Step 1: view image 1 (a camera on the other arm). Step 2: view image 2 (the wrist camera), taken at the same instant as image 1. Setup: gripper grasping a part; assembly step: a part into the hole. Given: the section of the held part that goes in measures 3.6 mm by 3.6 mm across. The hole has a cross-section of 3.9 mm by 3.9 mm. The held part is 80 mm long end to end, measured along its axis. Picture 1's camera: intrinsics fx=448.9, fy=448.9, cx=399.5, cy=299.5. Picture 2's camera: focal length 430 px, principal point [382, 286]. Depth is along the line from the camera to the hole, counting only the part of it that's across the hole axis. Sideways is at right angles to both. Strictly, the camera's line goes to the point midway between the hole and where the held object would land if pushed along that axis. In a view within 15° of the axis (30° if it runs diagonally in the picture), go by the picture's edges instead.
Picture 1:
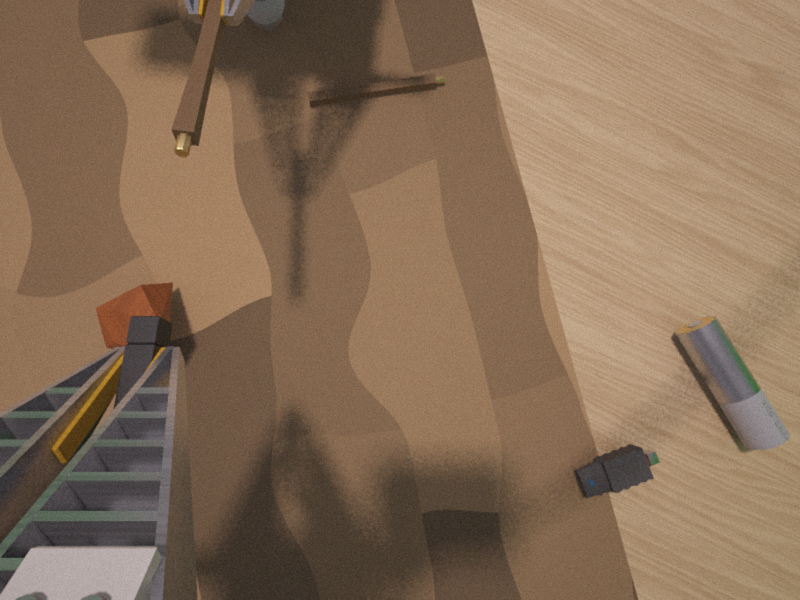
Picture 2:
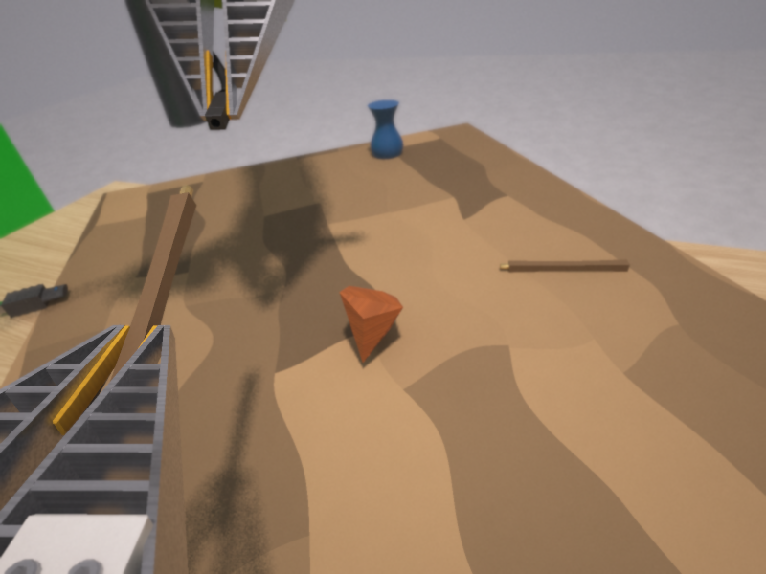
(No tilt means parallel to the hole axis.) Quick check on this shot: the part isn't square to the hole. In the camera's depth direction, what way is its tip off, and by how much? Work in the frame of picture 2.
Toward the camera, 5°
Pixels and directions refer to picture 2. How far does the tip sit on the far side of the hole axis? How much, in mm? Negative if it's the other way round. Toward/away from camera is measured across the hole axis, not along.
0.0
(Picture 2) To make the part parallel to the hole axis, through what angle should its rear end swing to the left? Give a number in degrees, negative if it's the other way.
+4
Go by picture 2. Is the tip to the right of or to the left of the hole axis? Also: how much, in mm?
0.0 mm
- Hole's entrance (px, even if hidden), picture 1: [152, 319]
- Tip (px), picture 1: [181, 153]
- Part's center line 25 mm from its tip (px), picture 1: [197, 89]
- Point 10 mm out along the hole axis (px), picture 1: [159, 281]
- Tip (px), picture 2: [187, 189]
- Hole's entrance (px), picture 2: [215, 123]
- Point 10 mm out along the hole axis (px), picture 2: [210, 134]
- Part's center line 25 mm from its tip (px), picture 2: [170, 243]
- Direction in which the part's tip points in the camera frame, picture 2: [-0.07, -0.79, 0.60]
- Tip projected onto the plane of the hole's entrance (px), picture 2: [215, 123]
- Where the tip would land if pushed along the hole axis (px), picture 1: [152, 319]
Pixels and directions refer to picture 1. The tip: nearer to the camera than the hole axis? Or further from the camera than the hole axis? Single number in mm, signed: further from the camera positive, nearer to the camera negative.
0.0
